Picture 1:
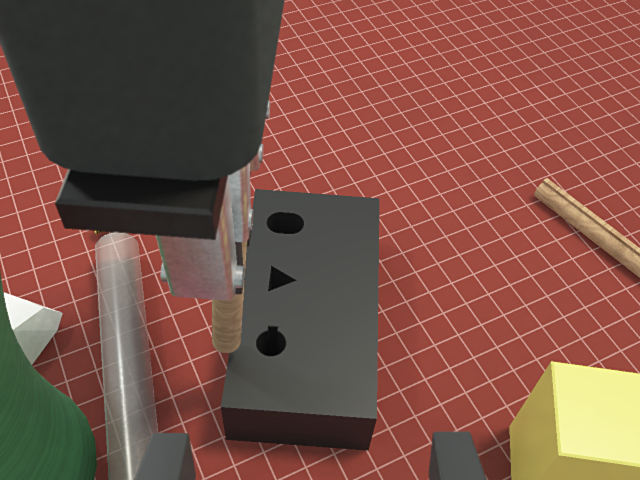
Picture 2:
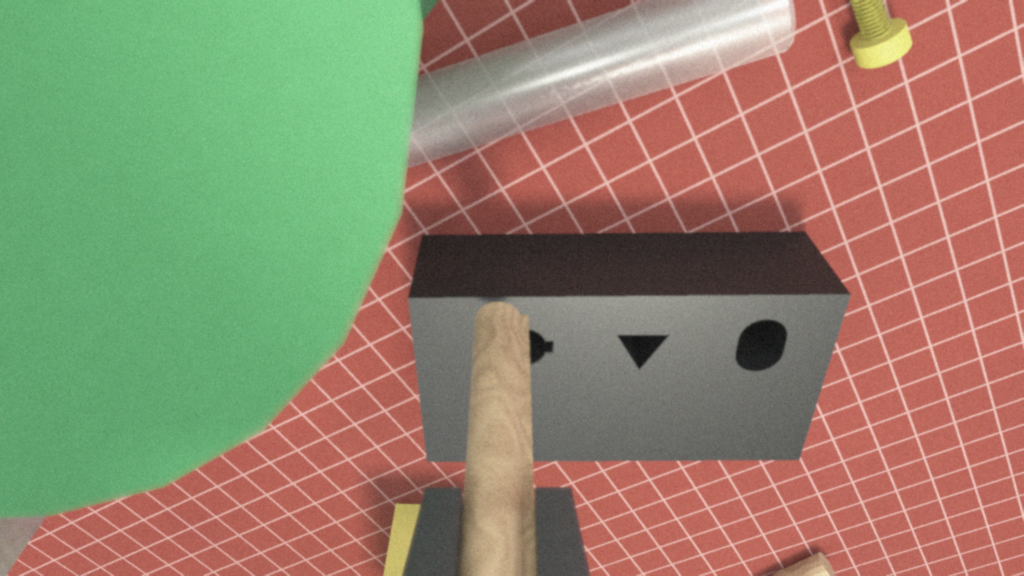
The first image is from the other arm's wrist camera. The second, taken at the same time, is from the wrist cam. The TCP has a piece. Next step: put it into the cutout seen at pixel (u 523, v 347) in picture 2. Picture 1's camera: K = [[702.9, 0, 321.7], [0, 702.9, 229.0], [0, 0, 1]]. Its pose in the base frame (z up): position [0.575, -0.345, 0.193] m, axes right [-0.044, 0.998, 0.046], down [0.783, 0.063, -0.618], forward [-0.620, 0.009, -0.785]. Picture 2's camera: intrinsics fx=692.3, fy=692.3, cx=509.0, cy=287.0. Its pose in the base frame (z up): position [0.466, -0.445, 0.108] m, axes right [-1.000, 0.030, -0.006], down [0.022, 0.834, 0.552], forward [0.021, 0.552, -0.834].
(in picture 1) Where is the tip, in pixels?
(226, 340)
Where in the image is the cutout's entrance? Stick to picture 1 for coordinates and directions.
(271, 342)
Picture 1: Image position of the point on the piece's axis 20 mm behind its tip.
(227, 305)
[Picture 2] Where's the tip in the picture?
(498, 319)
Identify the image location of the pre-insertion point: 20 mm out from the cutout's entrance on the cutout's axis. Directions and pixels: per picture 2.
(524, 416)
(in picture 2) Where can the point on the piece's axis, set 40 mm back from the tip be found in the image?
(493, 505)
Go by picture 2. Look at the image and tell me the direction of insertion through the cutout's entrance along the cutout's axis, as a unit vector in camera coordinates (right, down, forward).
[0.01, -0.55, 0.83]
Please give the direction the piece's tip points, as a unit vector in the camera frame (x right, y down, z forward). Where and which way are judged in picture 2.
[0.00, -0.61, 0.79]
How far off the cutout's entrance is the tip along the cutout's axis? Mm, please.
7.9 mm
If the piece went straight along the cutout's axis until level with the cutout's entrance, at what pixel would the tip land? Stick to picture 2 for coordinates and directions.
(498, 295)
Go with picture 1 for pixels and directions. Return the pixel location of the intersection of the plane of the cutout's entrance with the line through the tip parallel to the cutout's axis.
(228, 353)
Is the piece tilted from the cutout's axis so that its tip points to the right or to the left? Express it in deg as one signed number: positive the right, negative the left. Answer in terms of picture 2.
0
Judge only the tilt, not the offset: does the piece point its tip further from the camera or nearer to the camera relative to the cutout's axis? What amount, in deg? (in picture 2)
Nearer, 4 deg
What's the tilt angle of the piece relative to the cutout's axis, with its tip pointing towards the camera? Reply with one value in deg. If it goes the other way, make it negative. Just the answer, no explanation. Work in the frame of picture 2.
+4
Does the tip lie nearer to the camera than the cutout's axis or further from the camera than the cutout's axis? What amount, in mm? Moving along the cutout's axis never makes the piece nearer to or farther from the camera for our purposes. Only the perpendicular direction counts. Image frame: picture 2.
Nearer, 12.9 mm
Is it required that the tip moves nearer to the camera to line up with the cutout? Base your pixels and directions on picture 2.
No
